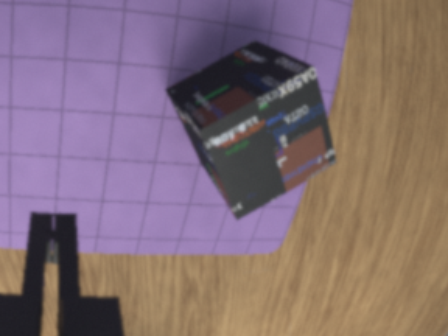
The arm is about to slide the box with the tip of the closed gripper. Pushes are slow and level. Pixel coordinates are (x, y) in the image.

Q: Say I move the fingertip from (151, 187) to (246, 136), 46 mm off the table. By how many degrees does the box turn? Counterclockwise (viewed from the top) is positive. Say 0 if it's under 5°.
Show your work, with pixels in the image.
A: In the image, it goes mostly right.
The center of mass is at (249, 123). Projected to the push's height, it's at (257, 130).
The push's line passes through the center of mass.
Pushing right, through the center of mass, slides it with almost no turn.
Answer: 0
